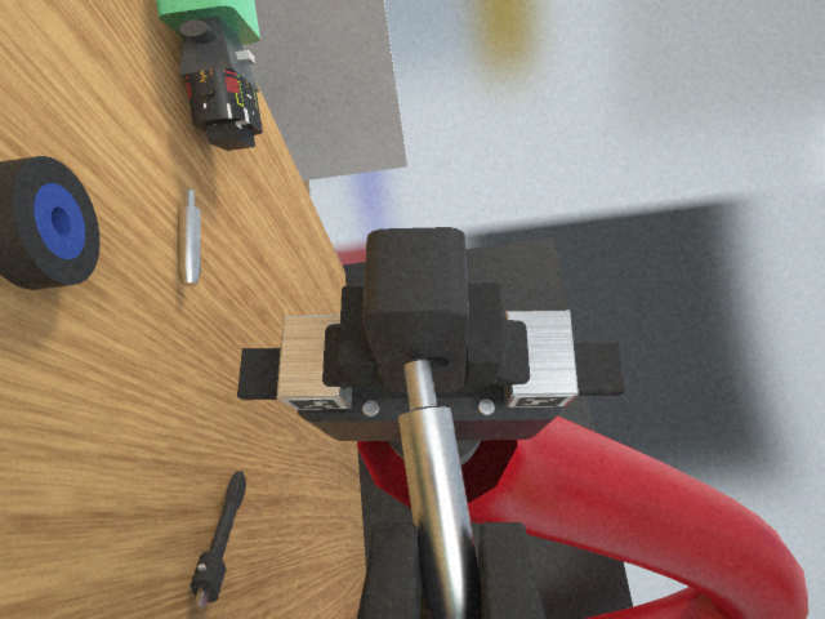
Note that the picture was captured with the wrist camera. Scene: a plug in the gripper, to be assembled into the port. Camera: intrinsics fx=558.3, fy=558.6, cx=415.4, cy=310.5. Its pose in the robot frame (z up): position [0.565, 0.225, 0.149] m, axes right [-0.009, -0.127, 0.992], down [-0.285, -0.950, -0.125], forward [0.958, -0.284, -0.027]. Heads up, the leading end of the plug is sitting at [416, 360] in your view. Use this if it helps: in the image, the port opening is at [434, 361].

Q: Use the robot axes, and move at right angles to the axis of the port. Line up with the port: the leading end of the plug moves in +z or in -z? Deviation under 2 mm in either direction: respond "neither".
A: +z
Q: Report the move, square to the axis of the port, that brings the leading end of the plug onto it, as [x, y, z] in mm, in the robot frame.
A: [1.4, -1.9, 3.7]
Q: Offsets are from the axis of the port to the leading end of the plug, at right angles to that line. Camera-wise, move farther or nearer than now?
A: Farther
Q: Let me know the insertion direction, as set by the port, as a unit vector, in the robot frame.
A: [0.69, 0.72, 0.10]
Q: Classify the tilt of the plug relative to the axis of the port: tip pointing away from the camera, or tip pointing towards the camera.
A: towards
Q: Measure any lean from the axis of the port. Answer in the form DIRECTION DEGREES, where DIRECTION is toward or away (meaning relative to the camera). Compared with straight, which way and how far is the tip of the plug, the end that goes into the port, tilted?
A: toward 8
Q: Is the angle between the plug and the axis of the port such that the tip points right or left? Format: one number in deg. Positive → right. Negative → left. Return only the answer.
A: -9
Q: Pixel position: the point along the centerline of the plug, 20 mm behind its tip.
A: [431, 458]
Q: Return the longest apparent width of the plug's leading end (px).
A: 18
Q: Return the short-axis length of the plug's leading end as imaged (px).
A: 4
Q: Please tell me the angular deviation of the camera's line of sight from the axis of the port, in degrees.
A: 68
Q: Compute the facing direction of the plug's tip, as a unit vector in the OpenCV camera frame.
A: [-0.15, -0.93, 0.33]
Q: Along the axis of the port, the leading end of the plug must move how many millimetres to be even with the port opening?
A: 1 mm
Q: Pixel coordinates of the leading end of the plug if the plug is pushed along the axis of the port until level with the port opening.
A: [416, 357]
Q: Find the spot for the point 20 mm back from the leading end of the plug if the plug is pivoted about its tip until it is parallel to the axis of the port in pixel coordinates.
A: [415, 458]
